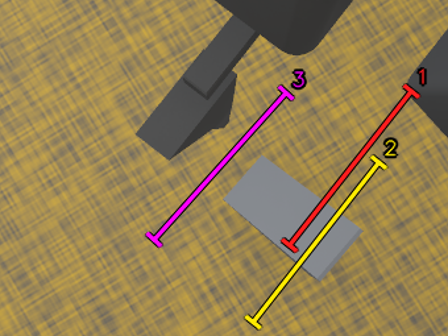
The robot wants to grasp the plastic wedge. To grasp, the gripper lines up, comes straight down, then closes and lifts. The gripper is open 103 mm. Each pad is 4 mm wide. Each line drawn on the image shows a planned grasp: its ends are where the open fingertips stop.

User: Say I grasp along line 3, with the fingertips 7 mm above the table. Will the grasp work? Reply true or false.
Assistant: false
